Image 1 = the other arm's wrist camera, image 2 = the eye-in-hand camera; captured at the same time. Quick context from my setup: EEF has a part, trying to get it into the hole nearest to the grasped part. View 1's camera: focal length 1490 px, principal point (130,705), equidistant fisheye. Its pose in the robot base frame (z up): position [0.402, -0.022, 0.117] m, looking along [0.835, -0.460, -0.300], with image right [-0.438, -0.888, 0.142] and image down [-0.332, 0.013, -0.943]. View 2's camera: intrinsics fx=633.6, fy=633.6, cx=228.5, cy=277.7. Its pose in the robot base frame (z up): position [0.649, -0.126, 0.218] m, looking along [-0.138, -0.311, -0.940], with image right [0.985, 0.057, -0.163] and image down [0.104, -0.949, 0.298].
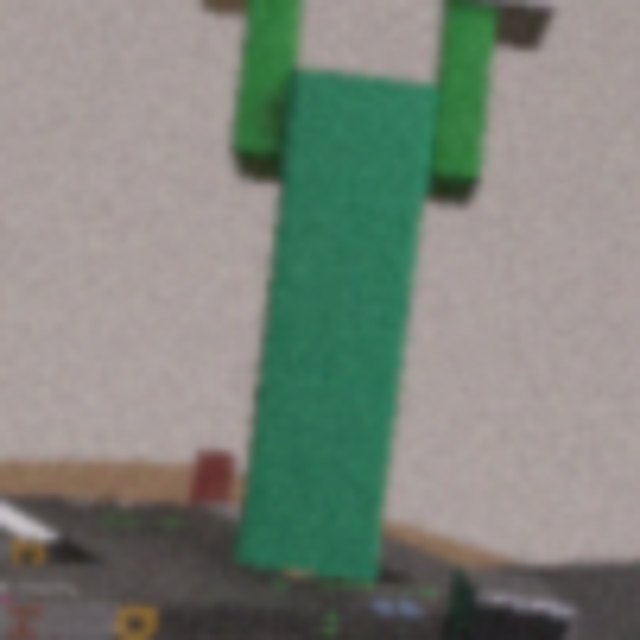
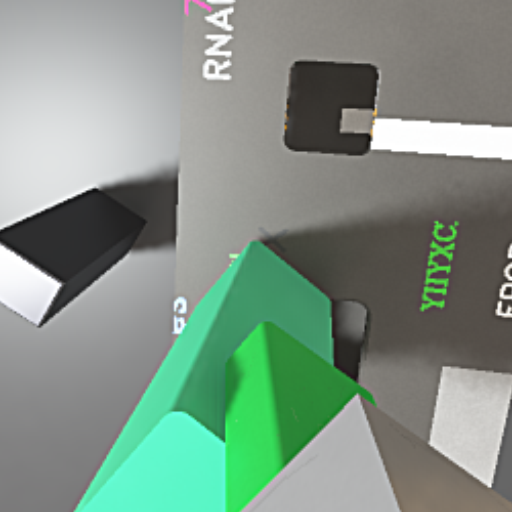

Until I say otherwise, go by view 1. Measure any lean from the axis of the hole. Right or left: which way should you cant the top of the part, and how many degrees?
Right, 2 degrees

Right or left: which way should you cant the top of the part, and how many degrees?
Right, 2 degrees

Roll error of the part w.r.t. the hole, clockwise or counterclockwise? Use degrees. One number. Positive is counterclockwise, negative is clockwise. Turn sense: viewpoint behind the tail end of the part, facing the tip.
-35

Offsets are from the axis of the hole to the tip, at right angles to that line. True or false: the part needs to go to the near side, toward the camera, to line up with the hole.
False

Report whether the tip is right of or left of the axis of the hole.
Left

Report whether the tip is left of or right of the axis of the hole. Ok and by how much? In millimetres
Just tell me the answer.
Left, 3 mm
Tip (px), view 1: (306,559)
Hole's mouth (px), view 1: (320,561)
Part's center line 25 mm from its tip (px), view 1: (323,432)
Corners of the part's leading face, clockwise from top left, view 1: (243,538), (373,556), (374,582), (233,562)
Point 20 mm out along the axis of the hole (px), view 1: (337,466)
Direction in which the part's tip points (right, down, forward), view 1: [-0.10, 0.95, 0.29]
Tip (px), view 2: (261,306)
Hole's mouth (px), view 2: (305,351)
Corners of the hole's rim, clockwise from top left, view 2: (254,292), (369,304), (355,408), (246,393)
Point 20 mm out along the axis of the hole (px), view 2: (301,384)
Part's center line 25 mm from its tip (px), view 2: (251,341)
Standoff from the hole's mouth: 3 mm
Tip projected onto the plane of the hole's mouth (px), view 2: (262,302)
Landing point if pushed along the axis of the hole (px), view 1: (303,574)

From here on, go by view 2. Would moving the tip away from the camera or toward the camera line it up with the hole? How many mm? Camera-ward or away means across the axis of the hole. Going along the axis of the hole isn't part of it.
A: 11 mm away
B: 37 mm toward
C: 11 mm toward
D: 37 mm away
A

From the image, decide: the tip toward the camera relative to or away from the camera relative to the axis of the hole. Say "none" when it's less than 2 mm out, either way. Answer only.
Toward
